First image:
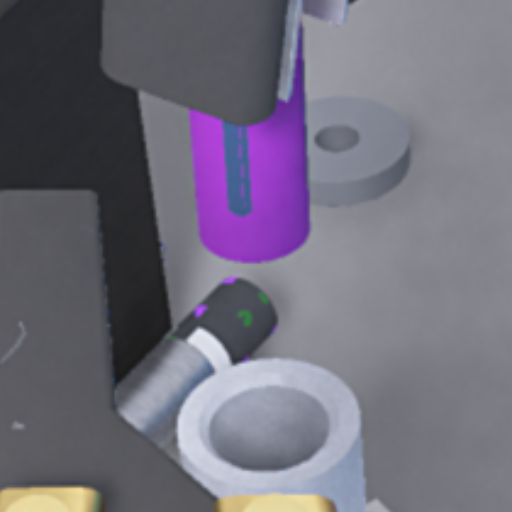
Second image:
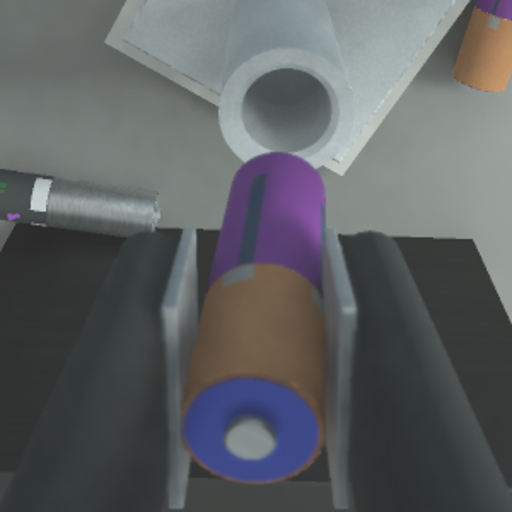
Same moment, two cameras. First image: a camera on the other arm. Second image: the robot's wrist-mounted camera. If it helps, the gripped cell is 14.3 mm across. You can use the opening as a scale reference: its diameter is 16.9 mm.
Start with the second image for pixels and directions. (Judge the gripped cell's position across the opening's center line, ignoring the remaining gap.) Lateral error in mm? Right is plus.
-2 mm
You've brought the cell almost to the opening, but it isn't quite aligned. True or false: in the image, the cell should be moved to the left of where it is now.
False
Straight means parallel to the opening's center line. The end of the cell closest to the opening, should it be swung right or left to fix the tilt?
It should be swung left.
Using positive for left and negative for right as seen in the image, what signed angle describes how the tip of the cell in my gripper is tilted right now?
-4°
